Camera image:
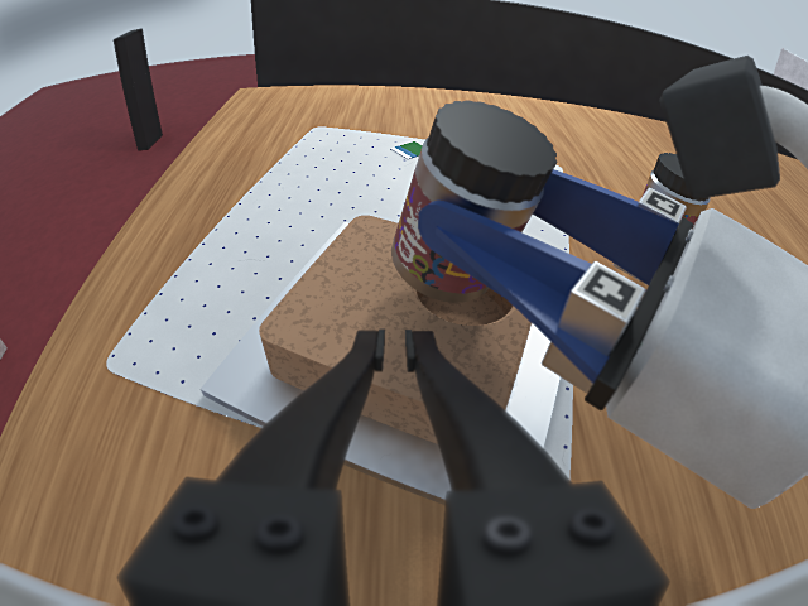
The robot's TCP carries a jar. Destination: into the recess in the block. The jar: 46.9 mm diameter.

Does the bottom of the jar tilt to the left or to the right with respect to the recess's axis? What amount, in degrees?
12 deg left

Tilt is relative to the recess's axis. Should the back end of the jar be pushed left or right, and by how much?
Left, 12°

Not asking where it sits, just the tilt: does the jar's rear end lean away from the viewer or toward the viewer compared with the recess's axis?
toward

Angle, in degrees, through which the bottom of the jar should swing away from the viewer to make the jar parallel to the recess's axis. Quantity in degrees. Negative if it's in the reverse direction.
-7

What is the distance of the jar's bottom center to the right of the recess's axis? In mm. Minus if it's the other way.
-12.4

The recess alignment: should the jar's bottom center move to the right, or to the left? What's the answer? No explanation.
right

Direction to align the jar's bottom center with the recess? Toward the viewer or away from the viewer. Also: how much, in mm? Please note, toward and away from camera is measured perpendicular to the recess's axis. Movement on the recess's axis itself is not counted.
6.8 mm away

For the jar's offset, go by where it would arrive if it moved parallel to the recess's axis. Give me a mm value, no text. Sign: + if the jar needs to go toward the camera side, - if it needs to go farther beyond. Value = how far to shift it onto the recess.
-6.8
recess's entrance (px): [466, 285]
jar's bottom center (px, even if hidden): [442, 261]
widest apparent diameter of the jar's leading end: 97 px
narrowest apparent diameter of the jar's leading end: 69 px
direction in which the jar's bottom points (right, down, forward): [-0.22, 0.58, 0.78]
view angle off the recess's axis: 48 deg
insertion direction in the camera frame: [-0.05, 0.71, 0.70]
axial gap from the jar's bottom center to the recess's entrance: 17.2 mm
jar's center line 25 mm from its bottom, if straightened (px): [448, 214]
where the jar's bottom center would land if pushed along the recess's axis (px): [438, 290]
